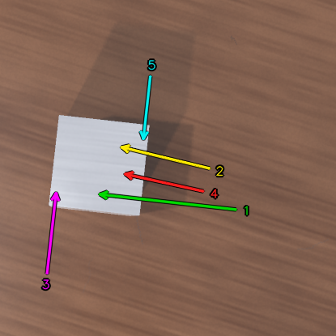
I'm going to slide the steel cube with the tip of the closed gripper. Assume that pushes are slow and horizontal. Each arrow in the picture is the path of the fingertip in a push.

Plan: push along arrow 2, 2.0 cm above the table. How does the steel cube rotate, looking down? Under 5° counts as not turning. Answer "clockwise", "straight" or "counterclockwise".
counterclockwise
